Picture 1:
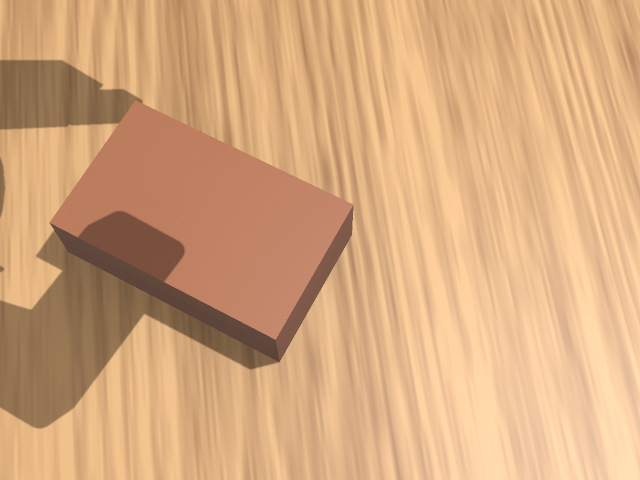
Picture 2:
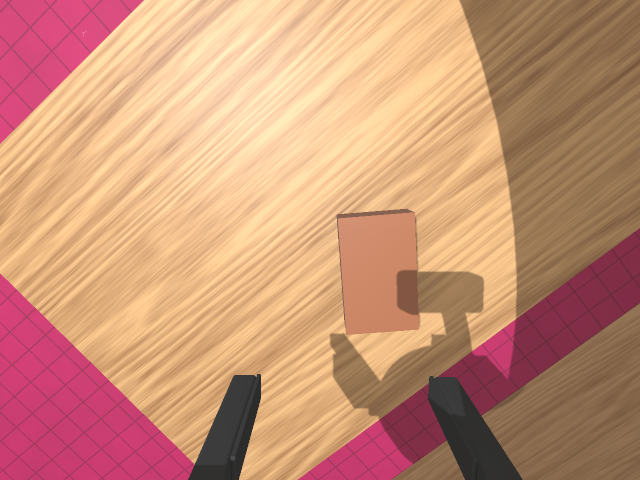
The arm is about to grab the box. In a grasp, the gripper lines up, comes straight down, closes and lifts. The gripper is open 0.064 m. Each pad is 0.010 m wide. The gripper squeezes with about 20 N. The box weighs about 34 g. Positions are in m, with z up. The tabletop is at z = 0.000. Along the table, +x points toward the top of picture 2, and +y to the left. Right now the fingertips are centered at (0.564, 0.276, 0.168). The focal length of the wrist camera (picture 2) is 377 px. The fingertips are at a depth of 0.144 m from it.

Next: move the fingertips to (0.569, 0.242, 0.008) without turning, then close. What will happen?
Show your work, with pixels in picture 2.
Open fingertips: (335, 268) and (416, 269)
Their height above the table: 0.008 m
Way in: clear.
The fingers overlap it by 0.019 m from their tips.
Width at the pads: 0.056 m
Once gripped, the pads press on it about 5° from head-on.
Weight: about 34 g
Center of mass: (376, 270), 0.000 m horizontally from the middle of where it's gripped
The pads can hold that.
Answer: It's held firmly, and lifts cleanly.

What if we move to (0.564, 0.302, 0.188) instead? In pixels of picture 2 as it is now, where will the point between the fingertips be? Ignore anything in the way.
(269, 420)

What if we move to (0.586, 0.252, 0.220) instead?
(460, 426)

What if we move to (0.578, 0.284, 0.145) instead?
(322, 328)

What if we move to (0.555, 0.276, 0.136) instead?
(340, 366)
